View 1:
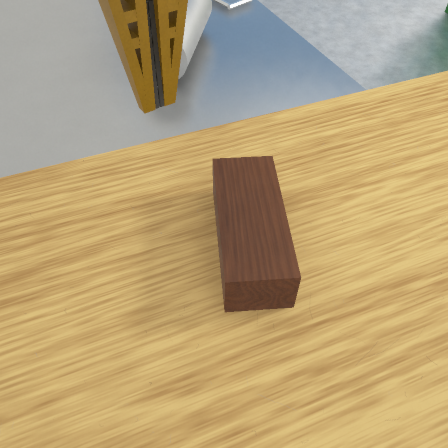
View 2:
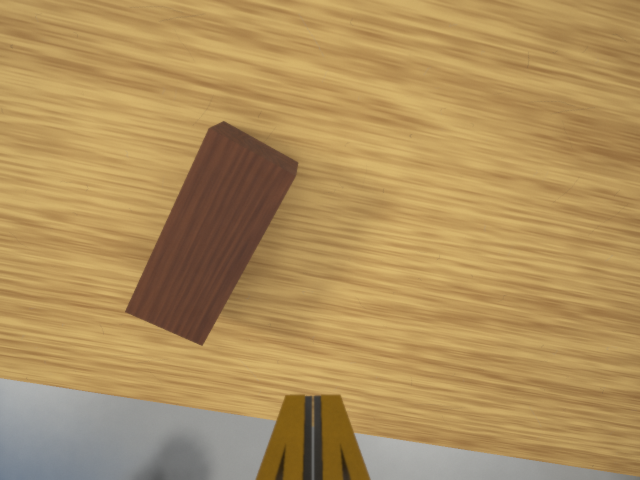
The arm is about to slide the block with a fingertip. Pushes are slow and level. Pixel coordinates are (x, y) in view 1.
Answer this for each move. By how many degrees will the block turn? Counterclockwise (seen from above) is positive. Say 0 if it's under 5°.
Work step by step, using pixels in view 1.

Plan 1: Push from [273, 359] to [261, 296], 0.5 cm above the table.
Center of mass: [250, 227]
Looking along the push, its line passes 0.1 cm right of the center of mass.
That leaves almost no lever to turn it.
Answer: 0
